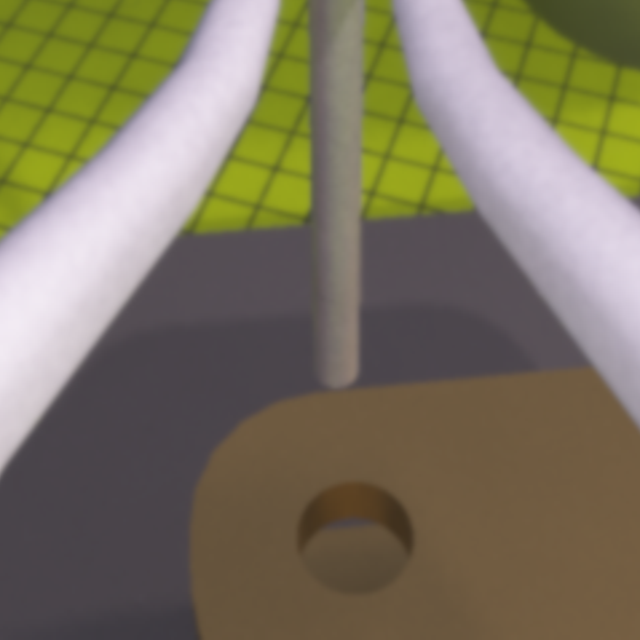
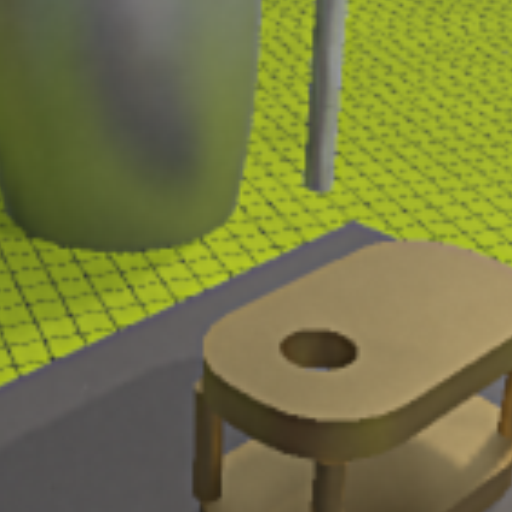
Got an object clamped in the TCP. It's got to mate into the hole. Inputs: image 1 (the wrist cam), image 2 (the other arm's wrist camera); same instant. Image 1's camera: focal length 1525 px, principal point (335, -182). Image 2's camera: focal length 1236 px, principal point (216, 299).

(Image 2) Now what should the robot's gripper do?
It's lined up and straight, so slide it straight in.
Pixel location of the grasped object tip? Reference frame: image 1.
(335, 367)
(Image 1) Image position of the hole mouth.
(355, 536)
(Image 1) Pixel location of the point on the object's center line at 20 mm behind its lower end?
(335, 233)
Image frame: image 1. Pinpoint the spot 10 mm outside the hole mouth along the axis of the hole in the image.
(355, 485)
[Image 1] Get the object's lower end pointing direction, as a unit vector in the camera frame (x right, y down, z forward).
[0.00, 0.81, 0.58]
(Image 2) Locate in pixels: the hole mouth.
(318, 349)
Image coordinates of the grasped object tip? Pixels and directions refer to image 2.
(317, 186)
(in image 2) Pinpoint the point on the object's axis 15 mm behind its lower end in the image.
(324, 90)
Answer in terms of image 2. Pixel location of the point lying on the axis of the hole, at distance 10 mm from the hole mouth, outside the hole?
(323, 295)
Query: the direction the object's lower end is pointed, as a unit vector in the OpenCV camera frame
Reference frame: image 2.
[-0.02, 0.87, 0.50]
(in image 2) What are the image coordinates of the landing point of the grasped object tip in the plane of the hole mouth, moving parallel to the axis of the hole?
(306, 351)
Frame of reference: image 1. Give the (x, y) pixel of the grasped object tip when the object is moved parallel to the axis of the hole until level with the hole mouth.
(335, 529)
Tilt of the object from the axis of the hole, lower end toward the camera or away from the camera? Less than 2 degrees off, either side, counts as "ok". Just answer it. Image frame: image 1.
ok
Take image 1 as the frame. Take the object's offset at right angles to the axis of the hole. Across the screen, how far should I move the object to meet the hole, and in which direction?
2 mm to the right
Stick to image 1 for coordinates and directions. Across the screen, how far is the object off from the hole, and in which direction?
2 mm to the left
